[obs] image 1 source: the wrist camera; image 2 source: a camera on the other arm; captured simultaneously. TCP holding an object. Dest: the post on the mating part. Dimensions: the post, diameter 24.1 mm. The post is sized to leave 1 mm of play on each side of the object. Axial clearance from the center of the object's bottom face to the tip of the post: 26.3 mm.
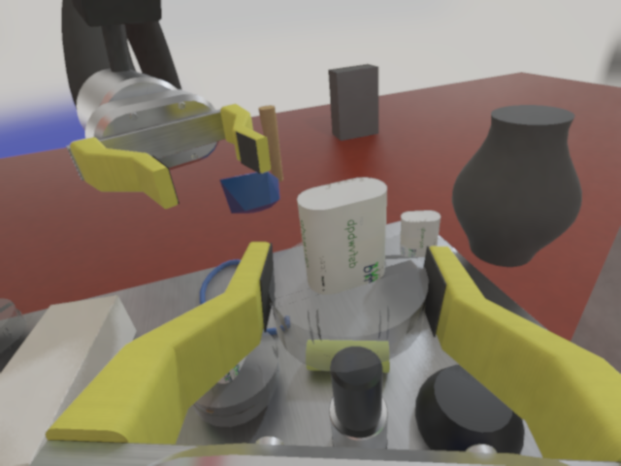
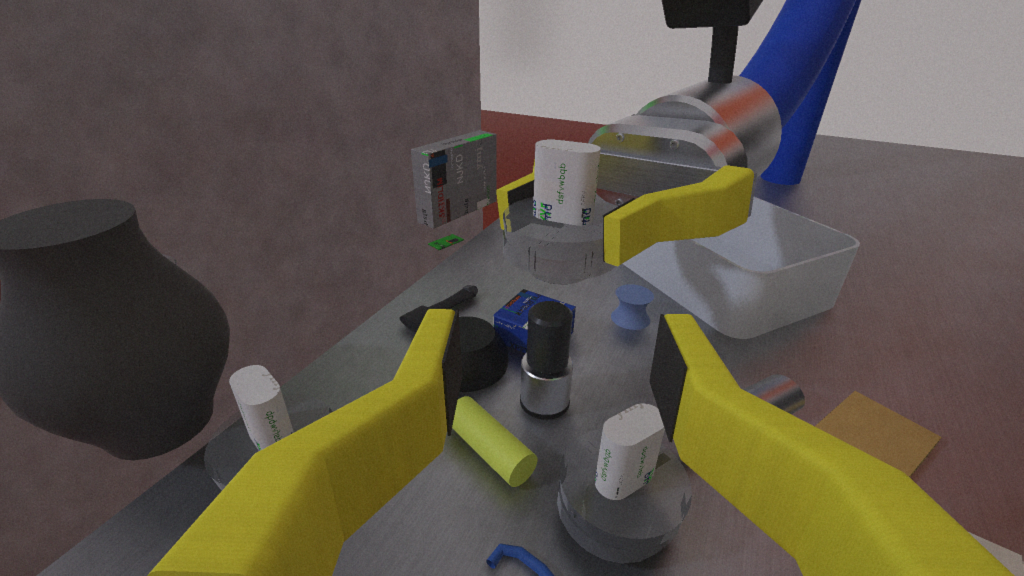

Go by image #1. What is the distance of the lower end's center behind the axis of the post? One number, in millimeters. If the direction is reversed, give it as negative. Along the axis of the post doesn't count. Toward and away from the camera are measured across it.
-2.1
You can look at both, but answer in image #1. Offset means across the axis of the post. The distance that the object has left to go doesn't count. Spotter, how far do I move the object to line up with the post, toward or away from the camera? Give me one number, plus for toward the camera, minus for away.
-2.1 mm
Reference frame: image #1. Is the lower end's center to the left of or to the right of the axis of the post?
Left
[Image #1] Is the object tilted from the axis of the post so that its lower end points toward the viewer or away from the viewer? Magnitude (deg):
0°
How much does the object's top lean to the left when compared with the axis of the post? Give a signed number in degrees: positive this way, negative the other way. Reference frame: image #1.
0
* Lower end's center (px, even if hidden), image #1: (348, 328)
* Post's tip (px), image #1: (356, 364)
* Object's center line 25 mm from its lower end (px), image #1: (346, 282)
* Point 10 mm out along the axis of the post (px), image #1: (355, 350)
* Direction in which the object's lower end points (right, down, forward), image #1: [0.08, 0.85, 0.53]
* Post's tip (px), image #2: (550, 311)
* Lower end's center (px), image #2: (559, 268)
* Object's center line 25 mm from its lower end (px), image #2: (562, 223)
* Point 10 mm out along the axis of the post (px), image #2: (551, 295)
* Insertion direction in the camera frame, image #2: [-0.01, 0.85, 0.52]
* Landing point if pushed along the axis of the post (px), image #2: (556, 311)
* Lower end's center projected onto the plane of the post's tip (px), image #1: (351, 368)
